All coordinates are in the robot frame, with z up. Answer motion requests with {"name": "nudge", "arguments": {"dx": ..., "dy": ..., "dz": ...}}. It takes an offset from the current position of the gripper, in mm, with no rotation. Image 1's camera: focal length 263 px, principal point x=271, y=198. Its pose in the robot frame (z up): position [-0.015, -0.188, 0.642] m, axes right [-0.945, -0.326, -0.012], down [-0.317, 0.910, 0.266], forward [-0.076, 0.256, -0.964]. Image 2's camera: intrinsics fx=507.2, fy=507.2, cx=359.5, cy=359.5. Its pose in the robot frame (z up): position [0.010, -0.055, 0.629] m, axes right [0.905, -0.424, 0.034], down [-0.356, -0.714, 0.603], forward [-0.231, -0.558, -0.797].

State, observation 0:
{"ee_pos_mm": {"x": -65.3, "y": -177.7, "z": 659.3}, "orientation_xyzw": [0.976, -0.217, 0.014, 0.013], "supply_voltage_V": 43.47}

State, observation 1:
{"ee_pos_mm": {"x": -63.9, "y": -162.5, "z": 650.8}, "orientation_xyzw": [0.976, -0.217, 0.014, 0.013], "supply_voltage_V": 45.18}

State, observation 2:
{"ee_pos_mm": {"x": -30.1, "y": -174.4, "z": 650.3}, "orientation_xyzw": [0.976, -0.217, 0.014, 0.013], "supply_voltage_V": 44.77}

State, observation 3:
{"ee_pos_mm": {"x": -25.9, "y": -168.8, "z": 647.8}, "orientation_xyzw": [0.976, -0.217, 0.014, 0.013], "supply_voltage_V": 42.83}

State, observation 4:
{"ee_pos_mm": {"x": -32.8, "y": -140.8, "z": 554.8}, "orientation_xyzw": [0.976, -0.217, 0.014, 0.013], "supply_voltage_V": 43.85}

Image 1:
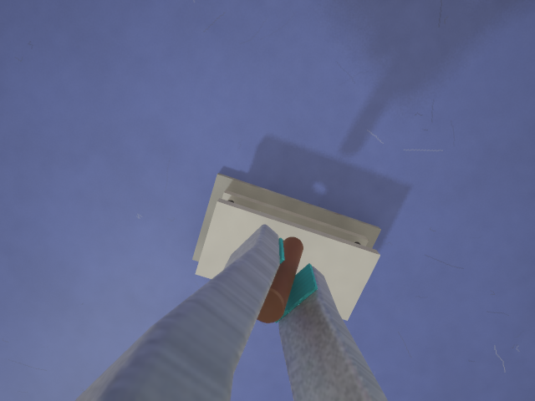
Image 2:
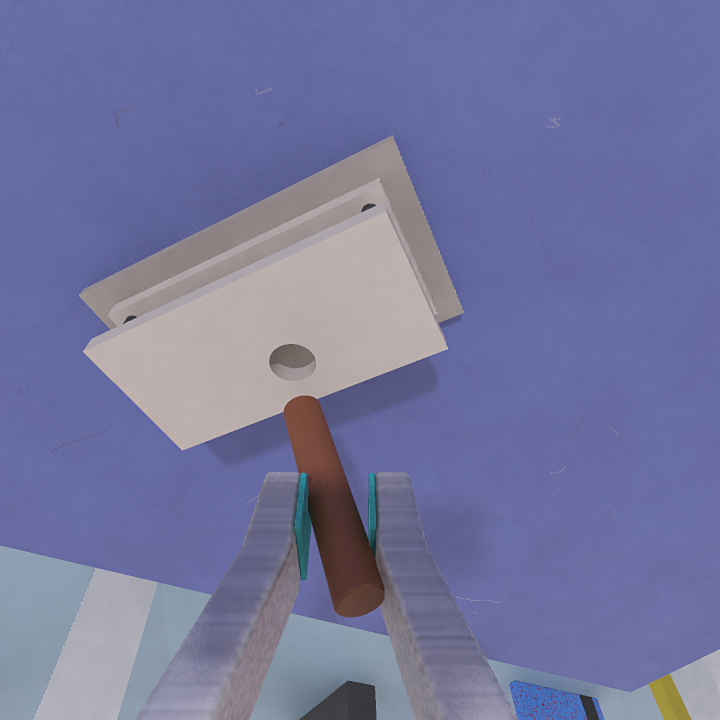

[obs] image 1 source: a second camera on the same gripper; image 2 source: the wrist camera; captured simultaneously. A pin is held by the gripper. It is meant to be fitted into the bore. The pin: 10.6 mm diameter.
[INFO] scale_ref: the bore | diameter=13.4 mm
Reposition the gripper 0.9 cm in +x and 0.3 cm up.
{"name": "nudge", "arguments": {"dx": 9.0, "dy": 0.0, "dz": 3.0}}
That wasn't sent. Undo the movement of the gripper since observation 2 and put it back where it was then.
{"name": "nudge", "arguments": {"dx": 2.7, "dy": -33.6, "dz": 95.5}}
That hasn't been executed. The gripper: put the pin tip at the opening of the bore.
{"name": "nudge", "arguments": {"dx": 1.1, "dy": 8.6, "dz": -10.5}}
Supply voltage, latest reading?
43.85 V
